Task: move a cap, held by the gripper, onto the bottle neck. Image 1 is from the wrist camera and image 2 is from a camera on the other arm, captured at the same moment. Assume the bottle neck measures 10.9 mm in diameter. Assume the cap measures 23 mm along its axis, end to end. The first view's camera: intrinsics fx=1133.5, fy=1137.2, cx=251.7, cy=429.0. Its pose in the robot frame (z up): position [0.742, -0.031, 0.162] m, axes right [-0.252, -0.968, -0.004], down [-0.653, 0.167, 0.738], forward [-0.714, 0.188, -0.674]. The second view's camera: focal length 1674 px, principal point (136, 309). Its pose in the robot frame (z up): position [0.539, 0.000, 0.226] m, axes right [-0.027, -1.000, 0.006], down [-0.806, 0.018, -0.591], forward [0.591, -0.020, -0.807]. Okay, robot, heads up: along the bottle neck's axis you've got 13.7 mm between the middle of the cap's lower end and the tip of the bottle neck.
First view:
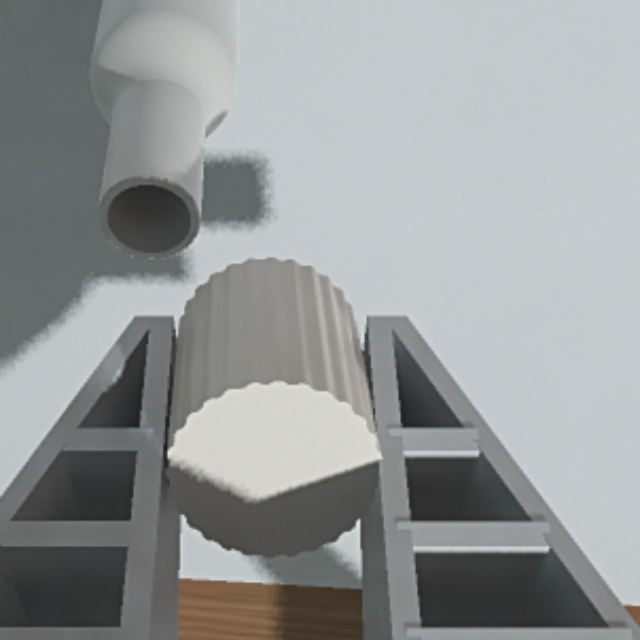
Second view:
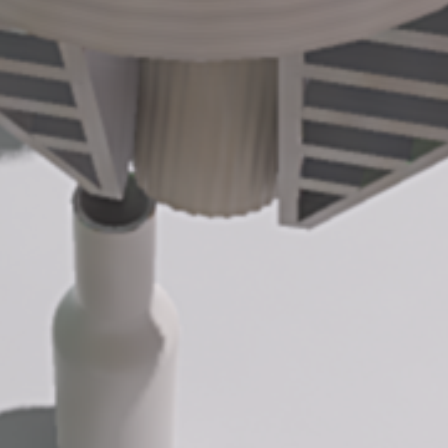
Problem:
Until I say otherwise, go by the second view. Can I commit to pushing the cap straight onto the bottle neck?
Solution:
Not yet. Tilt the cap's tail end 4° left and 13° towards the camera, pivoting on its leading end. Move the cap 11.3 mm left and 6.8 mm away from the camera. Then push it straight on.
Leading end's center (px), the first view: (267, 339)
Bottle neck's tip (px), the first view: (149, 219)
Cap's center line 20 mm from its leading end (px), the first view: (273, 454)
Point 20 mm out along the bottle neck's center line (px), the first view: (135, 351)
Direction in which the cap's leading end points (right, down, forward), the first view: [-0.01, -0.56, 0.83]
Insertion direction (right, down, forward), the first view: [0.00, -0.74, 0.67]
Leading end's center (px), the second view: (209, 171)
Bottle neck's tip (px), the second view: (114, 199)
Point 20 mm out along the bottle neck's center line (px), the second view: (113, 88)
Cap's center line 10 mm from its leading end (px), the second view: (218, 99)
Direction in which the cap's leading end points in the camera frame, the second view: [-0.08, 0.76, 0.65]
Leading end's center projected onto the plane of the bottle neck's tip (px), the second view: (204, 244)
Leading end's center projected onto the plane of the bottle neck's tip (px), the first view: (266, 253)
